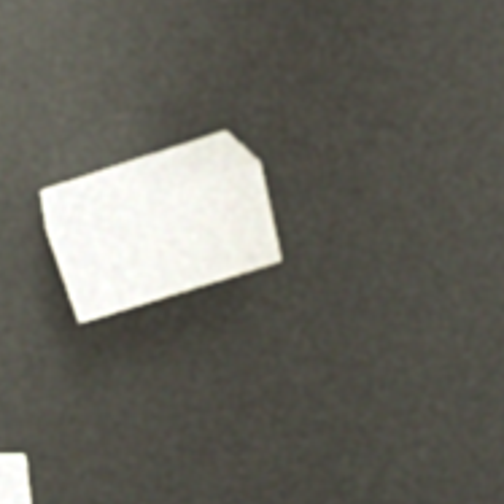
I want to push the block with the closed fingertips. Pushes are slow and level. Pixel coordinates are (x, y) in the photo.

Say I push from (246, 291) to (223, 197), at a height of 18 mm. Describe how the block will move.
It slides, and turns counterclockwise by about 35° (seen from above).
